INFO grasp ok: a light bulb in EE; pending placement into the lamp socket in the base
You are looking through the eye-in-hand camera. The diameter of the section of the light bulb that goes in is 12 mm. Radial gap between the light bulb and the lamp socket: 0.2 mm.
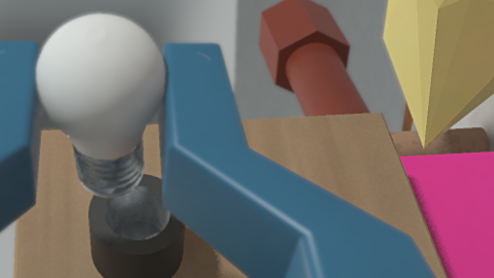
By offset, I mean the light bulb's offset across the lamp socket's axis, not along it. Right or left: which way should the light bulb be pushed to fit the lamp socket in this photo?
It should be pushed to the right.

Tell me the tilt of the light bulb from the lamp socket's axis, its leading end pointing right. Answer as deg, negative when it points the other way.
2.4

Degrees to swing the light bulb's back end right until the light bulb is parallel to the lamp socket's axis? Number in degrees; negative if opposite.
2.4

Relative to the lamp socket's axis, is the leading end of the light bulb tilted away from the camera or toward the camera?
Away

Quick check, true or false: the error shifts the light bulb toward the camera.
True

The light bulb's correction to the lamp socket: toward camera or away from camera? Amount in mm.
Away from camera, 2 mm.

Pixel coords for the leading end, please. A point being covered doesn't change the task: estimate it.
(110, 170)

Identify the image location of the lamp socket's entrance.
(137, 212)

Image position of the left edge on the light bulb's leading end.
(78, 171)

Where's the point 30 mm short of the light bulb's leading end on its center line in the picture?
(98, 55)

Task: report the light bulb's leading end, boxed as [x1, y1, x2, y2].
[78, 144, 143, 198]

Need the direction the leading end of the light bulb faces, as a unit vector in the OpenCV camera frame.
[0.08, 0.64, 0.76]

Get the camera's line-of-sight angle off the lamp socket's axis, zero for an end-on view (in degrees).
34.8 deg

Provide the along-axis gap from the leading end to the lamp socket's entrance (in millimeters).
16 mm

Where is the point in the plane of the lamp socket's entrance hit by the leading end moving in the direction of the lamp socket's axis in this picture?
(112, 221)

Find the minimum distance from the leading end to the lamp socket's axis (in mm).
5 mm
